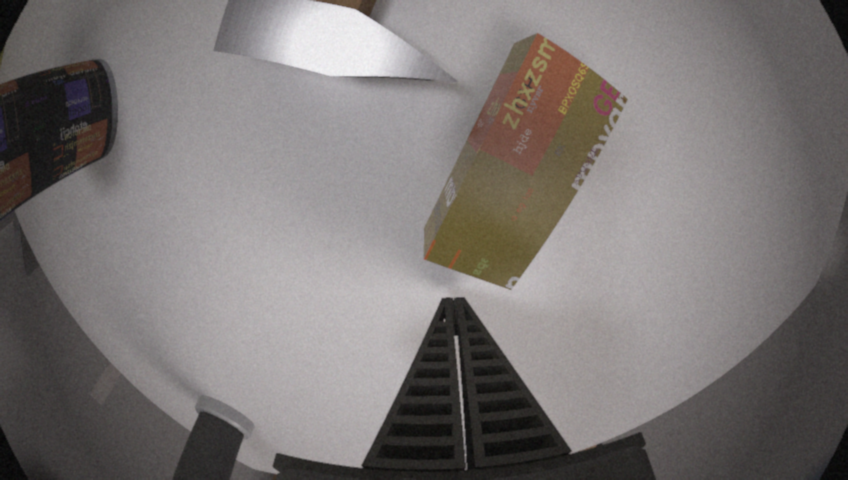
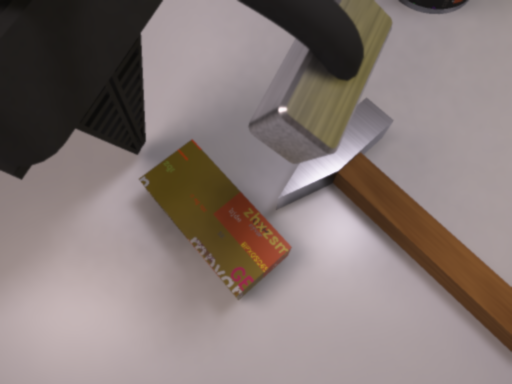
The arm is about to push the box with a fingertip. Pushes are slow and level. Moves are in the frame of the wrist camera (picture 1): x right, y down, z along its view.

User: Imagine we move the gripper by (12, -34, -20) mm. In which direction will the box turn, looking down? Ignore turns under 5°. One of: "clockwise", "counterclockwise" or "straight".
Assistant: straight
